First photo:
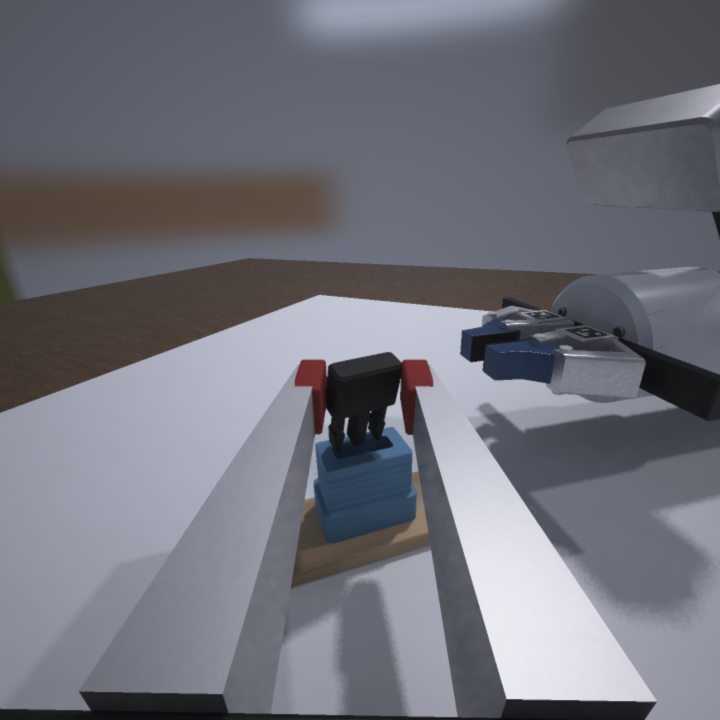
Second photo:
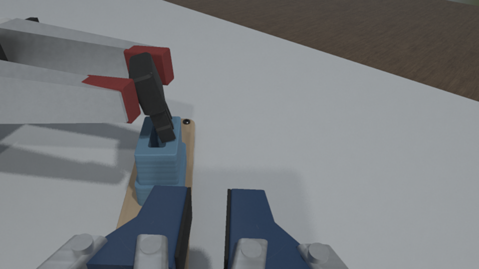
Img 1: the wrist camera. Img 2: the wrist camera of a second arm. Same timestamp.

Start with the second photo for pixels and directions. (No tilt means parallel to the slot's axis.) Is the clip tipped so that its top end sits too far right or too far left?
left
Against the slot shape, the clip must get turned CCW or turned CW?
CW
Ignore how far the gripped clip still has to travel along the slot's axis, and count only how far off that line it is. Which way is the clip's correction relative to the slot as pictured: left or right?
Left
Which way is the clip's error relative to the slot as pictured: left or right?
Right
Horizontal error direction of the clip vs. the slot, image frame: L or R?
R
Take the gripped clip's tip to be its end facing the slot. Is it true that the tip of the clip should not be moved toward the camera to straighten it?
No
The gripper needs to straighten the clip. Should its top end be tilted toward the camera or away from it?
away
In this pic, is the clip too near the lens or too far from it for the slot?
Too far
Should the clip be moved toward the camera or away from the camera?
toward the camera
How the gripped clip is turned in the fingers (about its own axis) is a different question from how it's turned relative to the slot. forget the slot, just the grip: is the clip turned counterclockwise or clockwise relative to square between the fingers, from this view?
counterclockwise
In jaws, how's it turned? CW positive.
-28.4°
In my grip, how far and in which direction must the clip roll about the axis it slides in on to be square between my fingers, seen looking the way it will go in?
28.4° clockwise
